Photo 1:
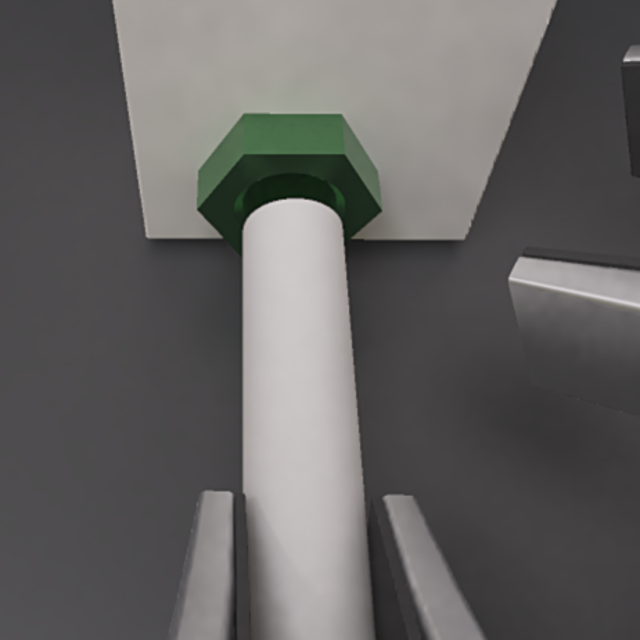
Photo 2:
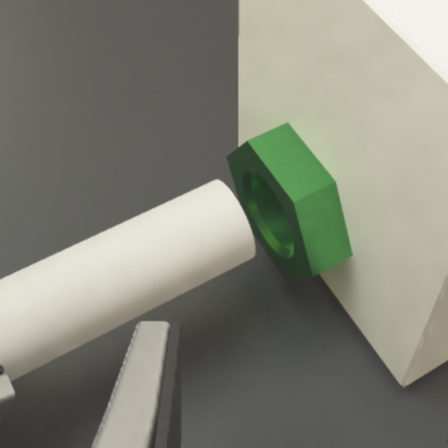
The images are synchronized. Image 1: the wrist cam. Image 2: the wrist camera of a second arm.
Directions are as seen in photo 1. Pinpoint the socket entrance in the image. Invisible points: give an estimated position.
(289, 210)
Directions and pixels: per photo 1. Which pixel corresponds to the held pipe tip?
(292, 231)
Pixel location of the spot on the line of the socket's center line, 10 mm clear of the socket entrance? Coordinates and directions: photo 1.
(291, 250)
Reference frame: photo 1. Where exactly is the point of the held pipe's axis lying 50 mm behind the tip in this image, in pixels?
(302, 484)
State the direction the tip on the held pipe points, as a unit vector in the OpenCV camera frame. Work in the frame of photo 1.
[0.01, -0.84, 0.55]
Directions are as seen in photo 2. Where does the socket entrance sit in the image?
(267, 213)
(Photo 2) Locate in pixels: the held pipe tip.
(233, 219)
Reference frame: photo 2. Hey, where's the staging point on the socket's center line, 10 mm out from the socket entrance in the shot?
(228, 232)
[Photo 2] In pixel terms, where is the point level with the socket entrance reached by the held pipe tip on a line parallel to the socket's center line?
(268, 202)
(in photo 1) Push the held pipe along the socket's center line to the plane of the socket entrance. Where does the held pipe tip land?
(291, 195)
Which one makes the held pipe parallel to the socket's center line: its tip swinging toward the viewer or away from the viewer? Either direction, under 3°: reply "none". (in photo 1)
none
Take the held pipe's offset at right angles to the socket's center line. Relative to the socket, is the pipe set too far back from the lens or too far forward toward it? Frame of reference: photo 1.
Too far forward toward the lens, 4.5 mm.
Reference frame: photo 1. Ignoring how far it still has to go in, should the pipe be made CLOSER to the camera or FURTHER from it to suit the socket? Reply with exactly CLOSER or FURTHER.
FURTHER
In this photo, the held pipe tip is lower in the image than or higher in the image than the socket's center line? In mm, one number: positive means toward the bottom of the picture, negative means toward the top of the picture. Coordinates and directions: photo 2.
-2.2
